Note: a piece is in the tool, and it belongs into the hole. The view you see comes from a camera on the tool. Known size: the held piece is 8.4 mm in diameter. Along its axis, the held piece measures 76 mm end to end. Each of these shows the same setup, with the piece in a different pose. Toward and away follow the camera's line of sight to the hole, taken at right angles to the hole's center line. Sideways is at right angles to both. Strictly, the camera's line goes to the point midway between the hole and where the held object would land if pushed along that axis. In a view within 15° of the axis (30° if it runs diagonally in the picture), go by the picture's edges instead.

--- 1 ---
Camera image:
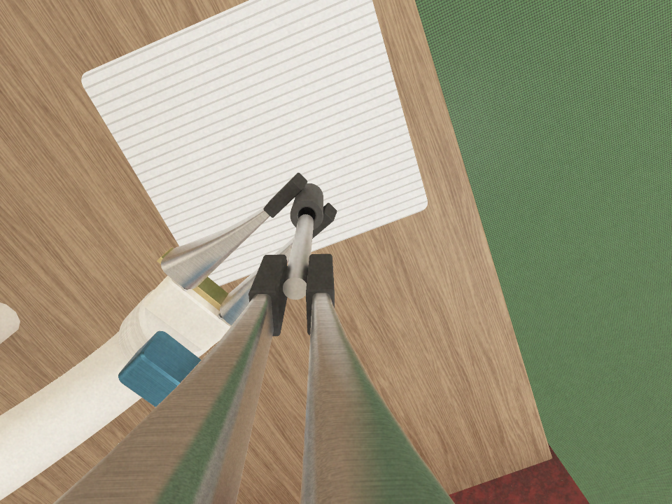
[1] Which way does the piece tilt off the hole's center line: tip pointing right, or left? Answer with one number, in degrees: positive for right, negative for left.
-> 0

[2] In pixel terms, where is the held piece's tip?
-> (305, 222)

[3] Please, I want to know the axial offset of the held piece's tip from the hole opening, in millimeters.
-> 11.4

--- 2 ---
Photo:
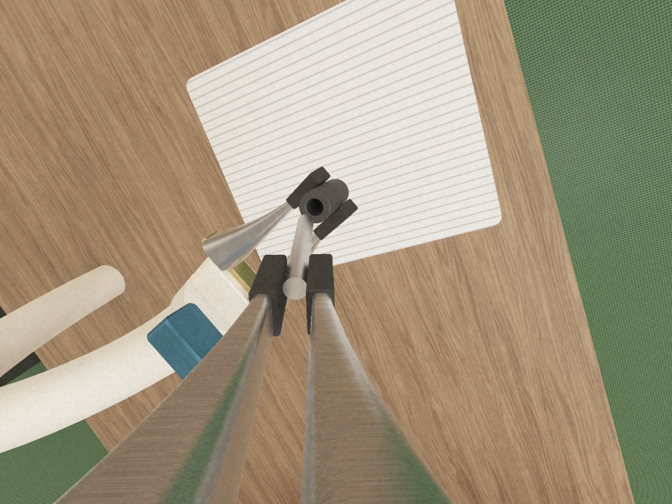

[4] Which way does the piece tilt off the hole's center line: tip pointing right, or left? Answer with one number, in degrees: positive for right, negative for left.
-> -17

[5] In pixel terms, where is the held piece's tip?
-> (305, 222)

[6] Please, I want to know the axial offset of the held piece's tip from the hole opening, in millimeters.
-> 14.8

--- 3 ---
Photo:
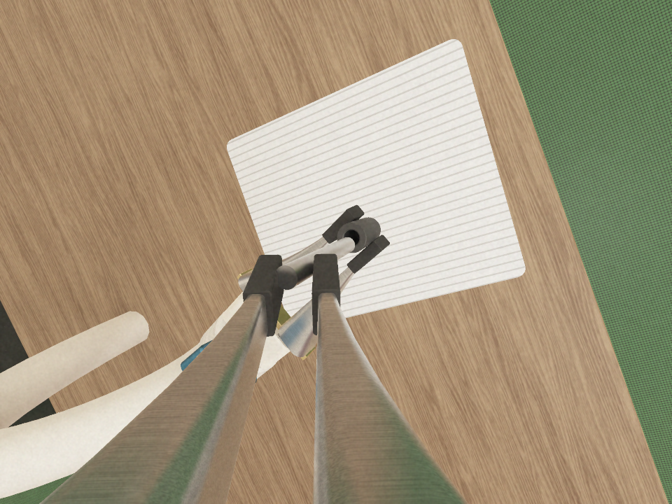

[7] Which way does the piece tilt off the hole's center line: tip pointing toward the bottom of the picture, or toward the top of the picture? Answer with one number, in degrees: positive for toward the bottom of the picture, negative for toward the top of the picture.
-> 0

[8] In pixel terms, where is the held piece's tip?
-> (347, 244)

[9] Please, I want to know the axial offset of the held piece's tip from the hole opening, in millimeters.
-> 25.3

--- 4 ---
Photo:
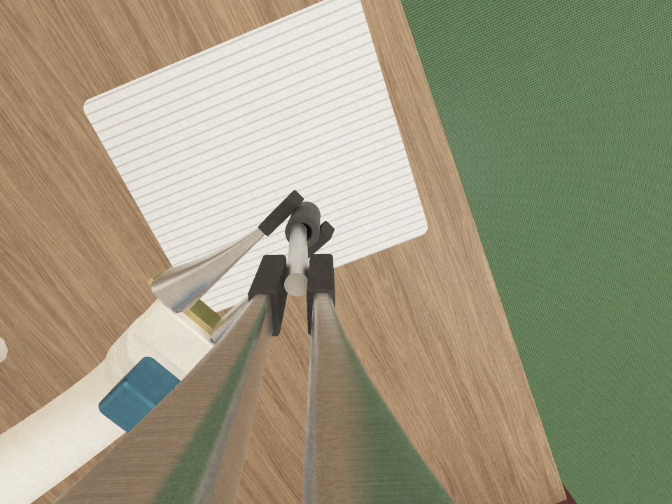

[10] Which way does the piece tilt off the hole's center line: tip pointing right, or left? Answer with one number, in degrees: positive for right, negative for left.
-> -3

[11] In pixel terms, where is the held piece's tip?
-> (298, 230)

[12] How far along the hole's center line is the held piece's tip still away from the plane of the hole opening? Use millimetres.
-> Can't tell exactly from nearly end-on: about 0 to 18 mm. A side view would settle it.

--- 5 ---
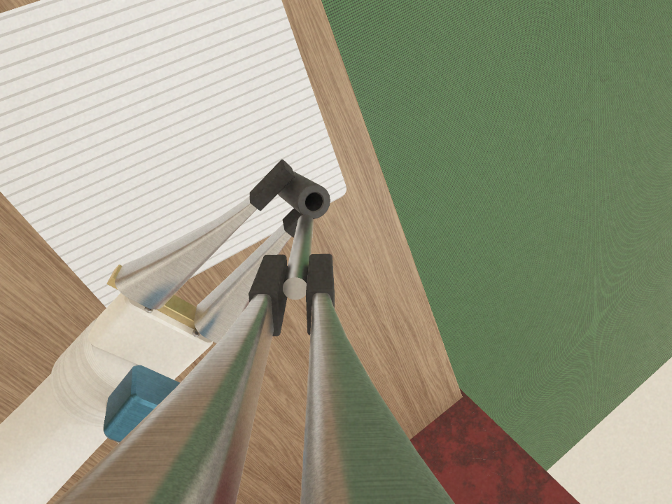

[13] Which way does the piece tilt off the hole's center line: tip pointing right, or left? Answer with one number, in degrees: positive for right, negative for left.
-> 21

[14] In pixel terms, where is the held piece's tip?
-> (305, 222)

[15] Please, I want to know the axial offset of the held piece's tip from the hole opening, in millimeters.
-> 1.7

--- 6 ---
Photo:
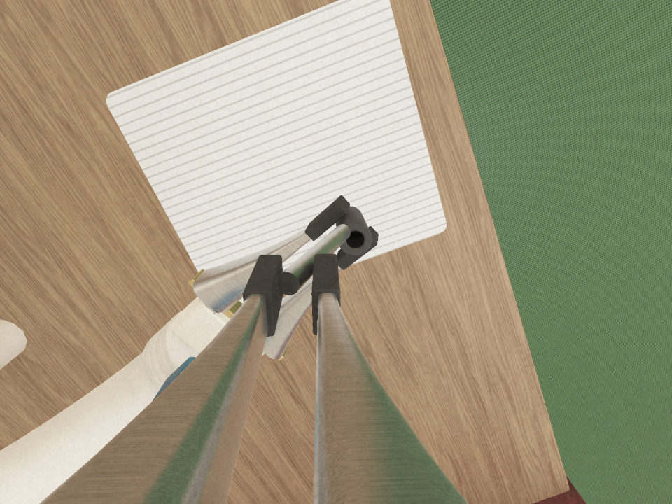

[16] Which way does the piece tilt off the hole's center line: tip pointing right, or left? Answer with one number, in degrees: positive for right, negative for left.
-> 16

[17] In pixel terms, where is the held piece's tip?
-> (342, 231)

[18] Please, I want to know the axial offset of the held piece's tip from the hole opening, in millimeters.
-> 3.1

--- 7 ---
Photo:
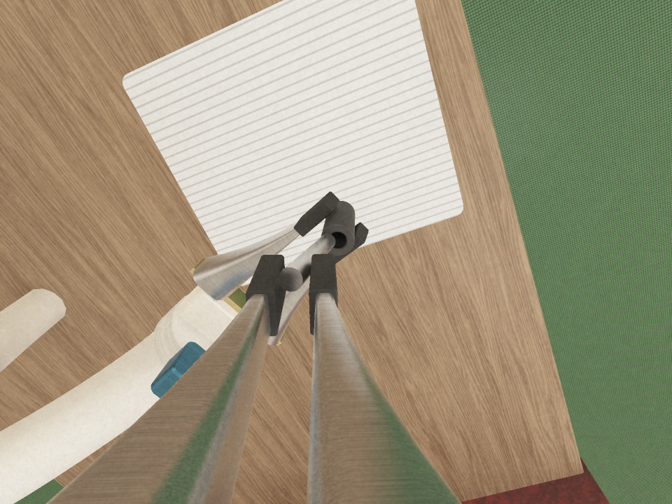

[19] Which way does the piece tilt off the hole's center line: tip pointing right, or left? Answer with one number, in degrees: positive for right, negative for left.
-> 7

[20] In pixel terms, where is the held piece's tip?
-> (327, 241)

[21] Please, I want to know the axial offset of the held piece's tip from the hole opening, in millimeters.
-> 2.6

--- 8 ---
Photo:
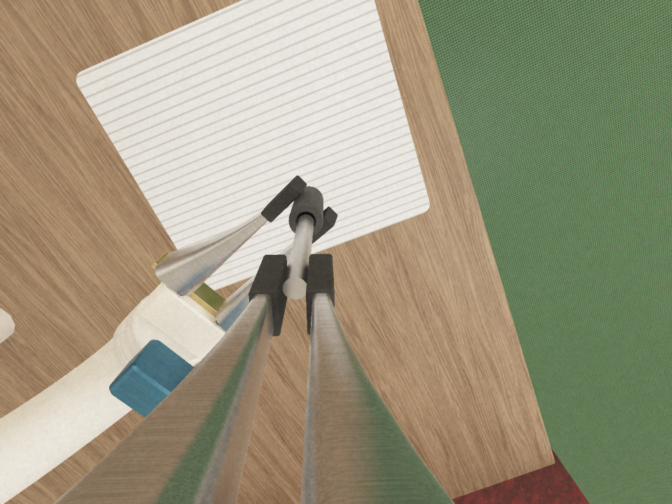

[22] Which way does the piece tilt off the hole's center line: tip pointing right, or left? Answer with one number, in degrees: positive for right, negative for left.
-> 0

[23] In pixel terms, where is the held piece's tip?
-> (306, 222)

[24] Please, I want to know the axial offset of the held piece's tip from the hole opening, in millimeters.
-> 1.5
